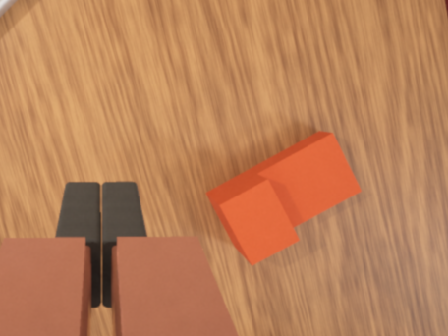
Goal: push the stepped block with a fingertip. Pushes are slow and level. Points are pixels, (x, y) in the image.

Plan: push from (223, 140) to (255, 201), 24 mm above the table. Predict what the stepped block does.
It slides, and turns counterclockwise by about 25° (seen from above).
